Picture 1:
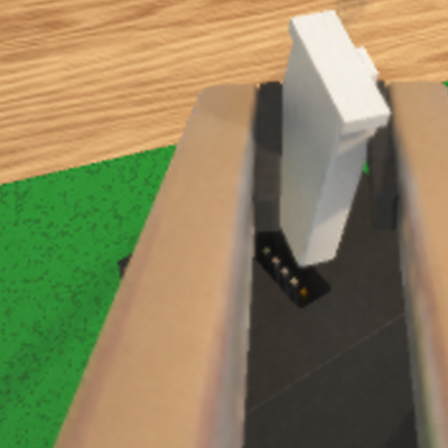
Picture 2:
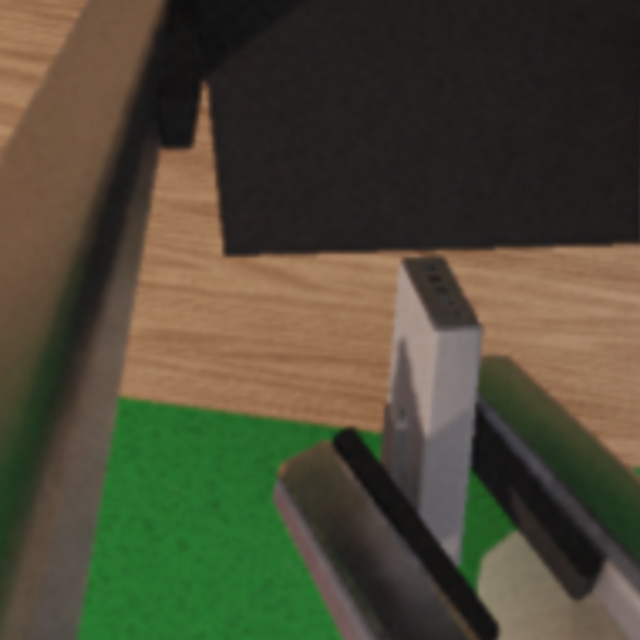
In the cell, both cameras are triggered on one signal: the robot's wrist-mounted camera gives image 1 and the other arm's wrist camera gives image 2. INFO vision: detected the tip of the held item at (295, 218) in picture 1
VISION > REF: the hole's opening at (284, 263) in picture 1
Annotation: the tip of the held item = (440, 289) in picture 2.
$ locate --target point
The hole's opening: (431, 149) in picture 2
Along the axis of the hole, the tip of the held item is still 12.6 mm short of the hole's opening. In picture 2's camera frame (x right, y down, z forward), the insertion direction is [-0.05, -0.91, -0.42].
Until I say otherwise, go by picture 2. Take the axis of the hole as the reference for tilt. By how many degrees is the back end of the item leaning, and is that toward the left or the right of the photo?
7°, toward the left.
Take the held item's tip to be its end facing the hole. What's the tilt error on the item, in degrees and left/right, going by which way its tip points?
7° right
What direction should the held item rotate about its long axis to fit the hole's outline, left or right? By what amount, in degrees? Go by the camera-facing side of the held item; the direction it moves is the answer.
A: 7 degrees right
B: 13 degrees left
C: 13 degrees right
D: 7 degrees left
B
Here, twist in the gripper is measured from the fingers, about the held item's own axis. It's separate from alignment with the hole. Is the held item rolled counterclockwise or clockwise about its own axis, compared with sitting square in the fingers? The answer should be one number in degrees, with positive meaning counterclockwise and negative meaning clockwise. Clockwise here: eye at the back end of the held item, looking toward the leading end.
+22
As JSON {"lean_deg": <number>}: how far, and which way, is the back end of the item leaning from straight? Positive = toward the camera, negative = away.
{"lean_deg": 9}
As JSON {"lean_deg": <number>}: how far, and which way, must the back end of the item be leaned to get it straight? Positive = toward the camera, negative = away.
{"lean_deg": -9}
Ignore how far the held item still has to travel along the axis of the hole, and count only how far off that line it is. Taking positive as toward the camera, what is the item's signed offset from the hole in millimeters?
+4 mm
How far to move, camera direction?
4 mm away from the camera.
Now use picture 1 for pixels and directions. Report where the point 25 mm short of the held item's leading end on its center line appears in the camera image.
(334, 79)
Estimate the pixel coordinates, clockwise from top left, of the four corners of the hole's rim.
(237, 238), (270, 219), (333, 289), (299, 310)
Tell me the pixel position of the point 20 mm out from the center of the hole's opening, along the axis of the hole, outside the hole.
(278, 157)
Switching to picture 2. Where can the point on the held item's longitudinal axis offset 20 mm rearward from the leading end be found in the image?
(422, 482)
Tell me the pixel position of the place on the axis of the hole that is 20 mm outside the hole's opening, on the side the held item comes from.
(437, 329)
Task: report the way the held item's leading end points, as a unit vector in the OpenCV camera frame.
[0.07, -0.96, -0.27]
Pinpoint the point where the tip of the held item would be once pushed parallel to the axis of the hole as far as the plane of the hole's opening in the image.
(436, 173)
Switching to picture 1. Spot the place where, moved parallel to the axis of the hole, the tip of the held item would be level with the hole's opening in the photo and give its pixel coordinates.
(298, 283)
